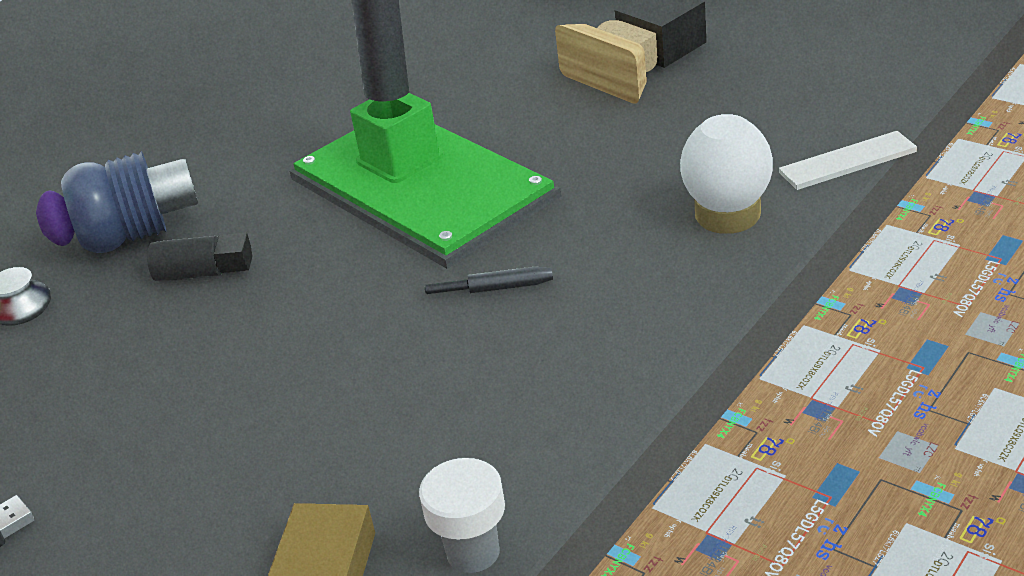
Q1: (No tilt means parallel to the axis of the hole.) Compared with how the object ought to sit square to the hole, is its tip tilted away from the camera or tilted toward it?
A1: Toward it
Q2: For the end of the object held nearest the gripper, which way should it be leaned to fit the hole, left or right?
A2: left
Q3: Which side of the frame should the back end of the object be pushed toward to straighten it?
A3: Left
